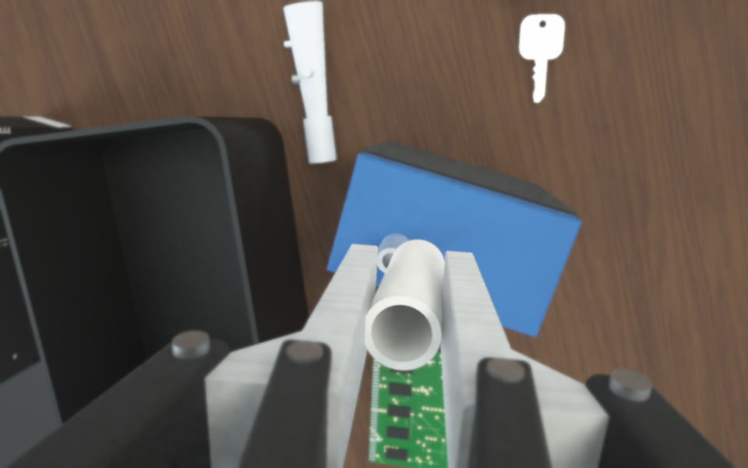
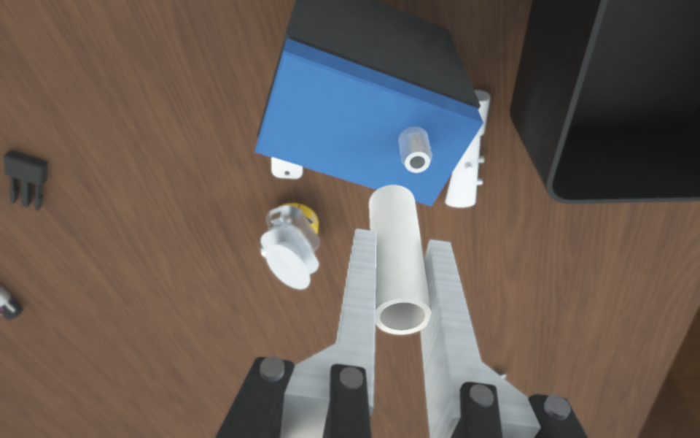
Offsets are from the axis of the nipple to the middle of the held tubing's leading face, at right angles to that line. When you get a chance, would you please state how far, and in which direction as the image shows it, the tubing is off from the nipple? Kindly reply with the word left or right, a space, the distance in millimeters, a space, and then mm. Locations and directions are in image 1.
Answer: right 8 mm
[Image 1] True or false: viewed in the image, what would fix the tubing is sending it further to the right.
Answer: False
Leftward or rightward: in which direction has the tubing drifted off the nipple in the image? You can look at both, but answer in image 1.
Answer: Rightward
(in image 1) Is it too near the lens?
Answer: Yes
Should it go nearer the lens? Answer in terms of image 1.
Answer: No
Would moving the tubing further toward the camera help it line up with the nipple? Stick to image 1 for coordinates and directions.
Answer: No
